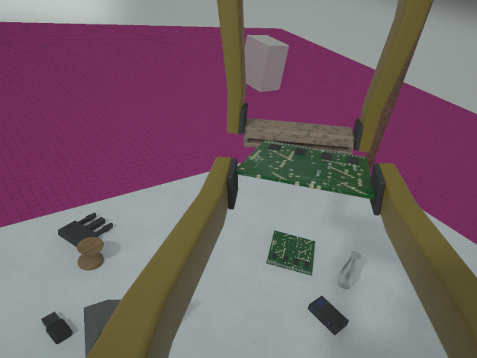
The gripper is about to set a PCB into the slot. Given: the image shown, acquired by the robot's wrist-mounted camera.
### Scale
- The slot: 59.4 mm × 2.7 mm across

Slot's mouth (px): (298, 145)
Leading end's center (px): (315, 149)
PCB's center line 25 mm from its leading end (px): (311, 160)
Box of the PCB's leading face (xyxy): [266, 140, 365, 159]
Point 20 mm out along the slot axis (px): (297, 161)
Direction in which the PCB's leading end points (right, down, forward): [0.18, -0.22, 0.96]
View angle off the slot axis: 26 degrees
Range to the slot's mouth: 23.3 cm
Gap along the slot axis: 8.6 mm
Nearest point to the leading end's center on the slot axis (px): (298, 152)
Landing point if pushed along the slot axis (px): (314, 143)

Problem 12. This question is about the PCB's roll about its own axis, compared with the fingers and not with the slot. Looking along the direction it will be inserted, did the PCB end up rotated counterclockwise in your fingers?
No

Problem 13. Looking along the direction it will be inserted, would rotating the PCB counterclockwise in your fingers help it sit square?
Yes

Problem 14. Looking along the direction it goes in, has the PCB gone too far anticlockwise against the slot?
No

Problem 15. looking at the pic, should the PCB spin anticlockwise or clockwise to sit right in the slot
anticlockwise

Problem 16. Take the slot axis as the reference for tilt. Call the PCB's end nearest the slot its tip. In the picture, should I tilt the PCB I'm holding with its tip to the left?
Yes

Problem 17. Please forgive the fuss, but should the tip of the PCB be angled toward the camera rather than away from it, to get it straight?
Yes
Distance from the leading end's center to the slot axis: 9.7 mm
